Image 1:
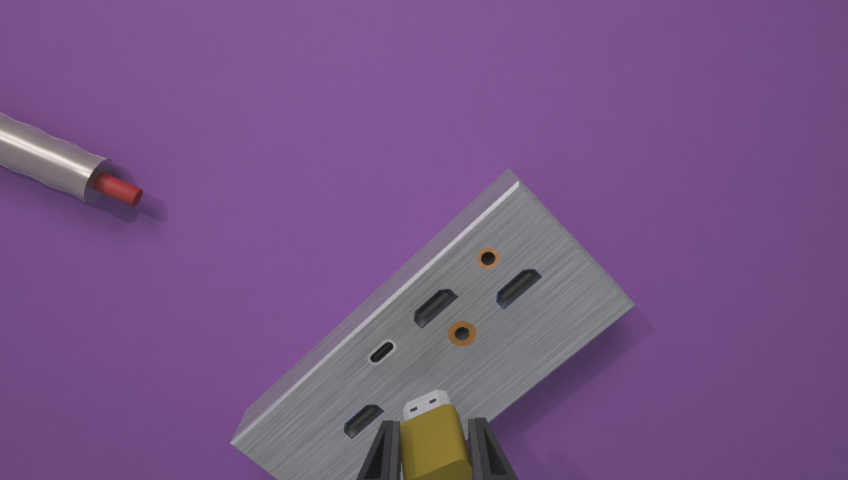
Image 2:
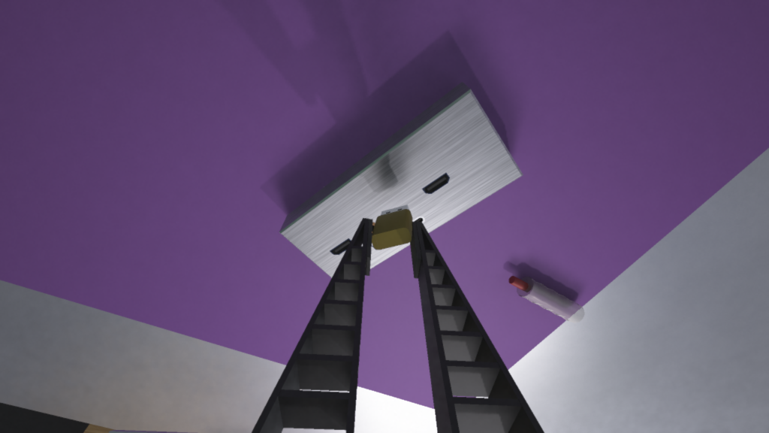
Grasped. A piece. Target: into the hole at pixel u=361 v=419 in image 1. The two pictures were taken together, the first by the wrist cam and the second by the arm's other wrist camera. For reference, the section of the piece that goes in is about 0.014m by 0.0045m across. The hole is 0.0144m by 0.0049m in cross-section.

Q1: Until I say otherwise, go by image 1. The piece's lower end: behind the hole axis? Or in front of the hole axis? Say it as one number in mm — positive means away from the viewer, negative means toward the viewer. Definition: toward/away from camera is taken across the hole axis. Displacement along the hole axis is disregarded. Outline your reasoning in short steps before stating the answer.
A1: Image 1: tip at (424, 400), hole at (361, 419)
Image 2: tip at (395, 211), hole at (436, 184)
Let g be the gap along the axis, d the offset away from image 1's camera, and s the offset to the right in image 1
s ≈ 19.0 mm
In image 1 it looks -7.9 mm out along the axis: 0.59 g + 0.8 d - 0.07 s = -7.9
In image 2 it looks 6.8 mm out along the axis: 0.46 g - 0.76 d - 0.46 s = 6.8
Solving: g = 9.1 mm, d = -14.9 mm
So: -14.9
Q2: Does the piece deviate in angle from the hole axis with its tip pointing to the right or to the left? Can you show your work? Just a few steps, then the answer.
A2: Tip at (424, 400)
20 mm back along its center line: (433, 450)
If it were straight, that would be at (424, 444)
The difference has a component of 9.6 px to the right
At about 3.73 px/mm, that's 9.6 / 3.73 = 2.6 mm
Its back end leans asin(2.6 / 20) = 7° that way, so its tip points to the left
So: Left
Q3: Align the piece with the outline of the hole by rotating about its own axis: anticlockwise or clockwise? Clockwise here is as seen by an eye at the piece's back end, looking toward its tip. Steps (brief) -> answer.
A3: Across its tip, its midline runs from (403, 410) to (445, 391)
Matched to the hole, that would run from (408, 414) to (441, 386)
So it's rolled about 20° clockwise
So: Anticlockwise
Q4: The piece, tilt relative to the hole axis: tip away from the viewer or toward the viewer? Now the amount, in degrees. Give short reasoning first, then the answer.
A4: Tip at (424, 400)
20 mm back along its center line: (433, 450)
If it were straight, that would be at (424, 444)
The difference has a component of 6.1 px away from the viewer
At about 3.12 px/mm, that's 6.1 / 3.12 = 2.0 mm
Its back end leans asin(2.0 / 20) = 6° that way, so its tip points toward the viewer
So: Toward, 6°
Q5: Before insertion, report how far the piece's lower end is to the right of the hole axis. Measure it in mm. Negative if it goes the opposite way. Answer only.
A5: 19.0
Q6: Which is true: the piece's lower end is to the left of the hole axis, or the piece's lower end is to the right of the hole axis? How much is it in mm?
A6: Right, 19.0 mm
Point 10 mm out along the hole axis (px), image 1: (358, 439)
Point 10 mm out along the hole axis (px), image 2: (439, 193)
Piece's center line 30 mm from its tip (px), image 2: (390, 239)
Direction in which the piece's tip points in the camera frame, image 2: [0.11, -0.41, 0.90]
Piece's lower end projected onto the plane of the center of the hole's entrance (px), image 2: (395, 203)
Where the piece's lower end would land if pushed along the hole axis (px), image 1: (424, 383)
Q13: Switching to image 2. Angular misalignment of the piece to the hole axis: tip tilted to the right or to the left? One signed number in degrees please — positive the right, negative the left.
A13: 5
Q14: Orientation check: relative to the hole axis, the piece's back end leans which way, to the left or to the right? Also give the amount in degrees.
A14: Left, 5°
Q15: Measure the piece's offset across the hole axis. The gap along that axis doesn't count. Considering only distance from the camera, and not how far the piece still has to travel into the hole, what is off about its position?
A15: It is too far from the camera
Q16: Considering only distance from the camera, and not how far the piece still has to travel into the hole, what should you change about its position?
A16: Move it closer to the camera
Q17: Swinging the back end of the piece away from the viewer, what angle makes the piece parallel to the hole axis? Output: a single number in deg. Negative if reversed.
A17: 8
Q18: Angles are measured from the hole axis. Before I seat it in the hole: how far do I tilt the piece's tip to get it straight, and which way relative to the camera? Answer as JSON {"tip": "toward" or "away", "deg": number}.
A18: {"tip": "toward", "deg": 8}
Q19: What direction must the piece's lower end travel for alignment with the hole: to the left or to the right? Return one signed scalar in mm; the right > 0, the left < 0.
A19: 23.3
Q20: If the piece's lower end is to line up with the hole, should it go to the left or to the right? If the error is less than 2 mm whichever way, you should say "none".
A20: Right
